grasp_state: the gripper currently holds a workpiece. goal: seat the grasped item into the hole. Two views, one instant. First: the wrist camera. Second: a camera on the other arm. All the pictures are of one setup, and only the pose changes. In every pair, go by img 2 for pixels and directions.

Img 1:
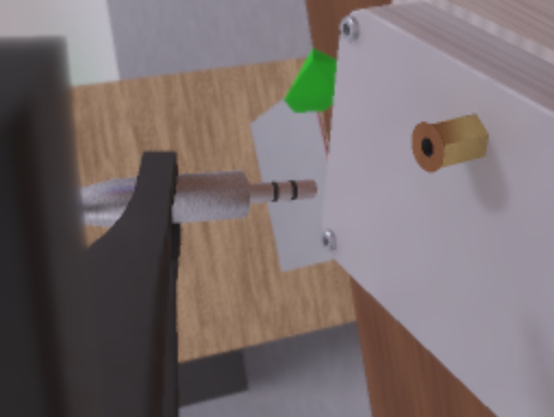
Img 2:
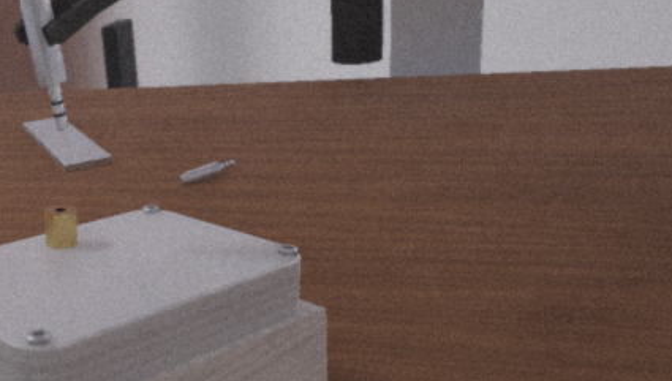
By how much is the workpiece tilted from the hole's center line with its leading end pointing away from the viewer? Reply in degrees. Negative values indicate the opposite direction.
+2
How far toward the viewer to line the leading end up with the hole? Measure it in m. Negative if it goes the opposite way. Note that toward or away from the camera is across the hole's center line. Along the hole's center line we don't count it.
-0.0026
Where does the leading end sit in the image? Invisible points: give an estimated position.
[63, 129]

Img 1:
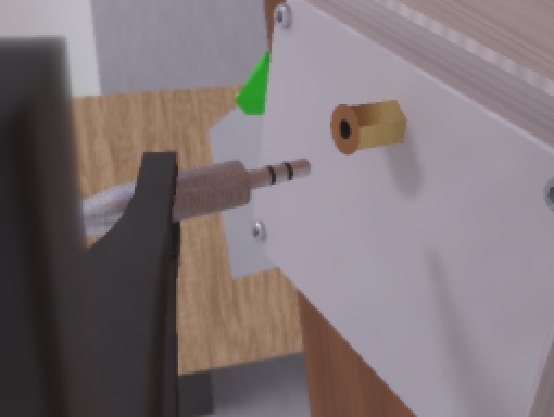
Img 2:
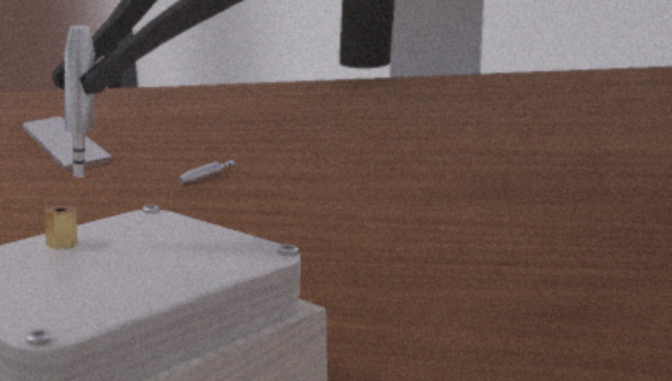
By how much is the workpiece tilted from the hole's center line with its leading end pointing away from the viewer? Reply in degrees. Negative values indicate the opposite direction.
+3
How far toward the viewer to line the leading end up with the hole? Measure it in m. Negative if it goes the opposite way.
-0.0008
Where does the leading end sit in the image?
[78, 176]

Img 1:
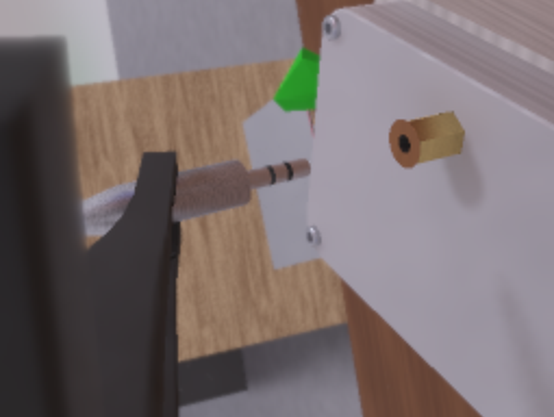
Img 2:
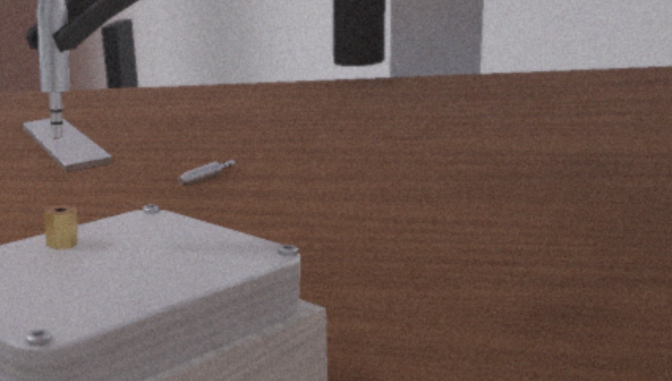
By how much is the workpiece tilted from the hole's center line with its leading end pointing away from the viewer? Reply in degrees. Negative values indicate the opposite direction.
0
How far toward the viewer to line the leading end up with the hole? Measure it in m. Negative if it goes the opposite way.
0.0000
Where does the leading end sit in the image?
[57, 138]
